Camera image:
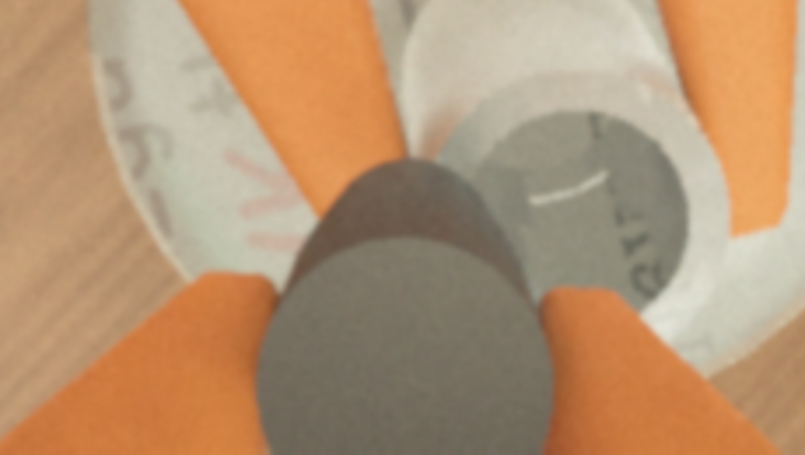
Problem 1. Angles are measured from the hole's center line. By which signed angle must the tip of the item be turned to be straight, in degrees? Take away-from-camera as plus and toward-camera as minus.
-7°

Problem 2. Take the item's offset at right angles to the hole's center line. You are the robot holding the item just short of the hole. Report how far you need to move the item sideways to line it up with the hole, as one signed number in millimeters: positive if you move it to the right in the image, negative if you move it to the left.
+9.7 mm
